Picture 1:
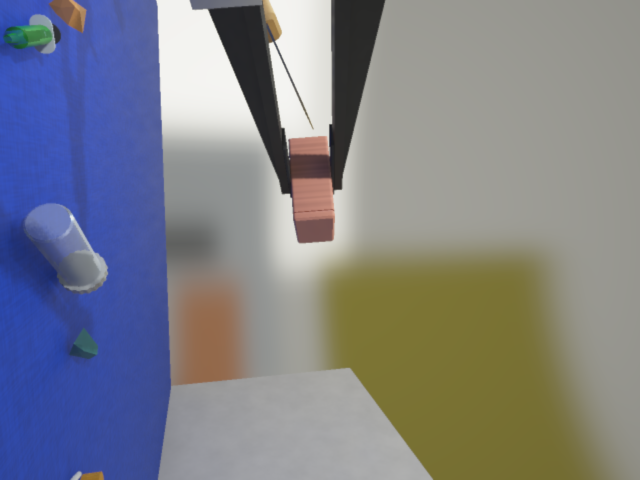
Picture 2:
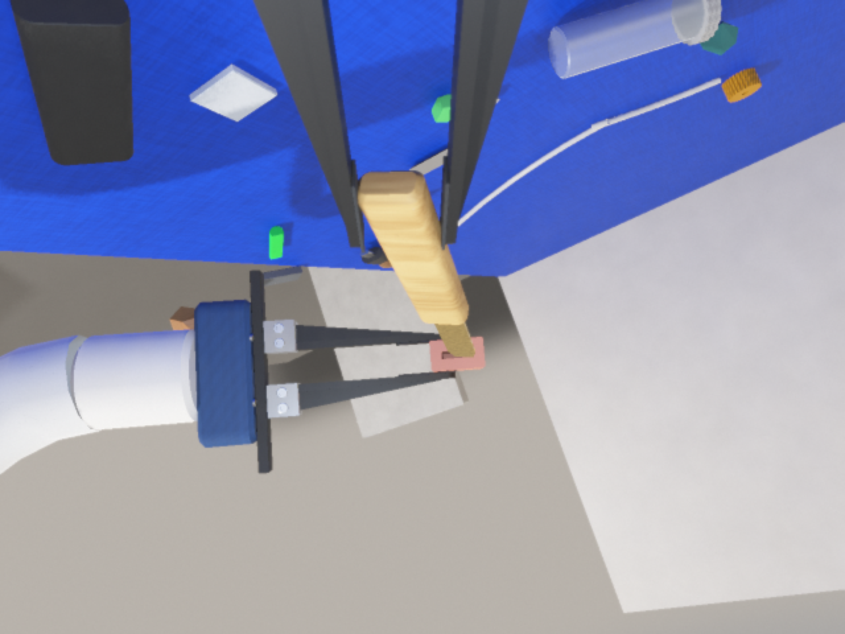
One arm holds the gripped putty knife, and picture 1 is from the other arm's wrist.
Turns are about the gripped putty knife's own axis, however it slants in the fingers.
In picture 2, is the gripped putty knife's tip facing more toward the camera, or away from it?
Away
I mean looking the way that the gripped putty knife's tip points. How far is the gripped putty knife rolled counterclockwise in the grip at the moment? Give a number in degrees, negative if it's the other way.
-11
